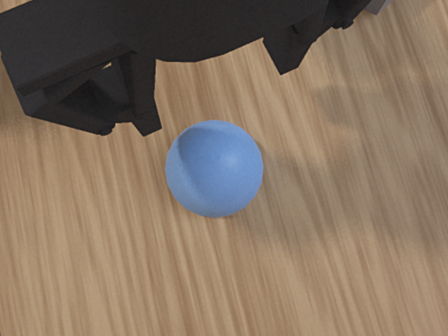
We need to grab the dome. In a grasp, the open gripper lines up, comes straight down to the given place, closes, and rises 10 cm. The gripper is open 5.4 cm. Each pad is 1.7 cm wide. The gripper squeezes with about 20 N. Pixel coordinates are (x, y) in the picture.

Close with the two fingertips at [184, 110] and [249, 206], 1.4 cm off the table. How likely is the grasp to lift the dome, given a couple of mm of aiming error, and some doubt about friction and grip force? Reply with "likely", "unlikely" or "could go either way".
could go either way
